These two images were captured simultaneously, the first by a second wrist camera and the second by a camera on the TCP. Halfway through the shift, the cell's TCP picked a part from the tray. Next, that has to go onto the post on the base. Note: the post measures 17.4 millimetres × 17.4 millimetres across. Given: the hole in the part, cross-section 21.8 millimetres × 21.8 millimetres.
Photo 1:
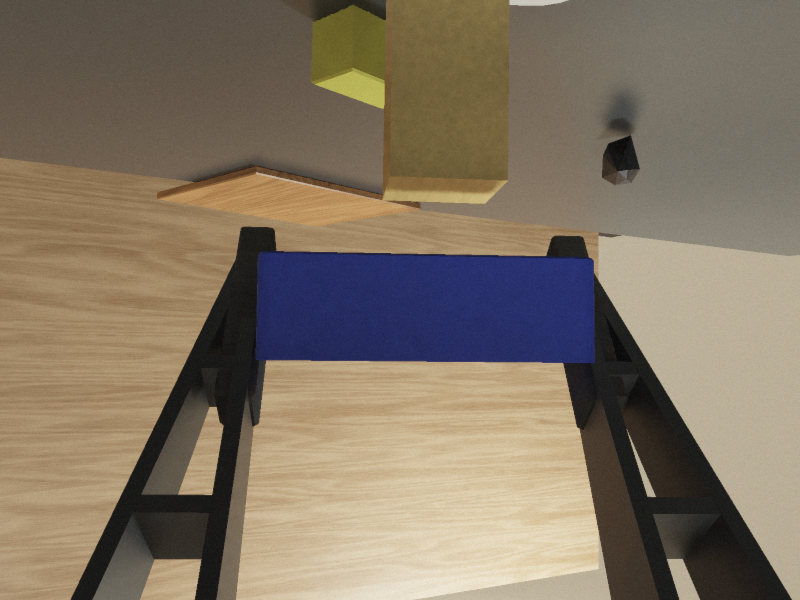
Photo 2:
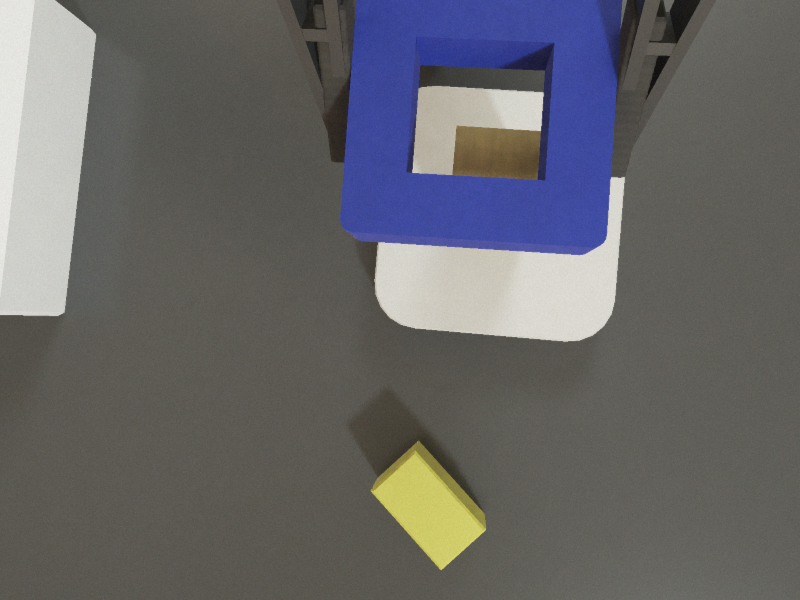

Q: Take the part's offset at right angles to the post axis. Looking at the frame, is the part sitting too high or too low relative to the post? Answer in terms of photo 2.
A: Too high

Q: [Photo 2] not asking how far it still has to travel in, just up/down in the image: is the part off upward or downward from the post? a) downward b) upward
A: b

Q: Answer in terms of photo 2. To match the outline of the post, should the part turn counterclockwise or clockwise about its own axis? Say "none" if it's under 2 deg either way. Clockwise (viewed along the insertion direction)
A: none

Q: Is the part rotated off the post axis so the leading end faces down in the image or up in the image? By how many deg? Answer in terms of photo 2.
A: 0 deg

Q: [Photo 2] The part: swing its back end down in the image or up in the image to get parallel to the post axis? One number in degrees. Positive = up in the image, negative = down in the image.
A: 0
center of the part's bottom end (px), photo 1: x=414, y=272
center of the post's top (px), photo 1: x=441, y=191
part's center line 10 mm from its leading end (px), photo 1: x=414, y=339
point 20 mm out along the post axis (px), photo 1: x=439, y=318
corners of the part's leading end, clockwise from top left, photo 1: x=255, y=250, x=598, y=256, x=520, y=287, x=284, y=283
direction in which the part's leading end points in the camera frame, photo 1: [0.01, -1.00, 0.07]
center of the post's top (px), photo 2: x=497, y=173
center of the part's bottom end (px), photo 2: x=477, y=129
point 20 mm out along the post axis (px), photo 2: x=503, y=149
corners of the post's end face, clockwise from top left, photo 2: x=456, y=125, x=547, y=131, x=539, y=221, x=448, y=214
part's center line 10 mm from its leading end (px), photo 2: x=479, y=113
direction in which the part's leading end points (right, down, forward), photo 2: [0.08, 0.04, 1.00]
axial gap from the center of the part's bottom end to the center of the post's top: 13 mm
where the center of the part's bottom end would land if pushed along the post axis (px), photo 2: x=476, y=147
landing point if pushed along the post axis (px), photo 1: x=415, y=183
